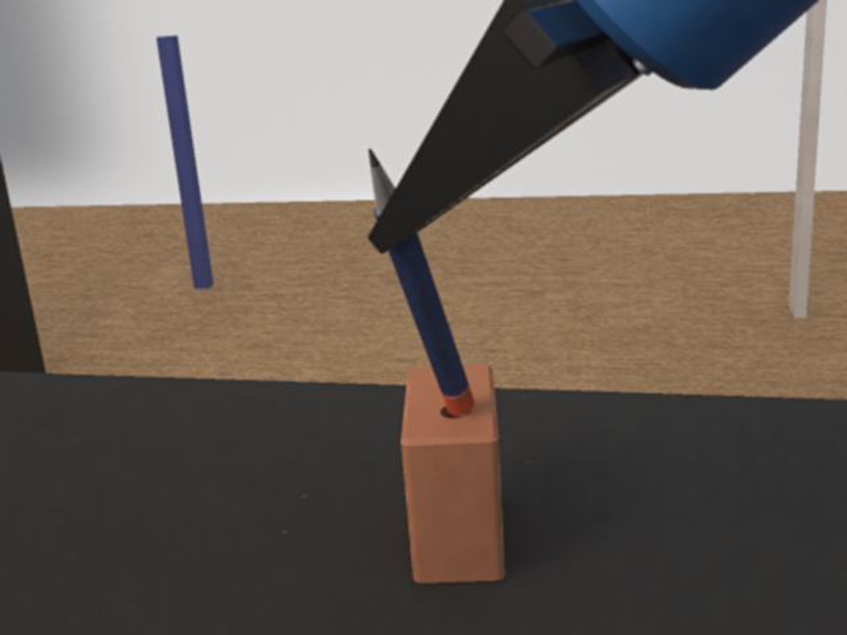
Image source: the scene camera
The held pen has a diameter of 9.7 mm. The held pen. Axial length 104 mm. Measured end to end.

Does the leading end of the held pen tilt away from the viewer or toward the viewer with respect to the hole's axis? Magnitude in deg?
away, 20°
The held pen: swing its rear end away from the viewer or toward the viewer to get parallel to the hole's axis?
away
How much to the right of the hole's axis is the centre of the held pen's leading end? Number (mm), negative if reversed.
+2.1
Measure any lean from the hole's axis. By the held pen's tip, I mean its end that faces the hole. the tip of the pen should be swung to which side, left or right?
left
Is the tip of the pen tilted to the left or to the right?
The tip is tilted to the right.
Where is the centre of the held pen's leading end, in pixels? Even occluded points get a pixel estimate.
(461, 405)
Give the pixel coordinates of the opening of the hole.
(455, 411)
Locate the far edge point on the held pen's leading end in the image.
(460, 397)
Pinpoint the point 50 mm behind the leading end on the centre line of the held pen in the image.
(423, 299)
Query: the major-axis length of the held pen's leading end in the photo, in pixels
23 px
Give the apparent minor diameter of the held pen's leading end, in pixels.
17 px
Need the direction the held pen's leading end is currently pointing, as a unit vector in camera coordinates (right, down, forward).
[0.26, 0.71, 0.66]
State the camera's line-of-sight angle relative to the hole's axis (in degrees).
61°
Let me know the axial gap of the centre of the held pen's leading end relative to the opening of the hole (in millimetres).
2.4 mm
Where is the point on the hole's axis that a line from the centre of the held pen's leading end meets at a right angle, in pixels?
(455, 404)
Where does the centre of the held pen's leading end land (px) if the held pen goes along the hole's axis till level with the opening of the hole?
(461, 412)
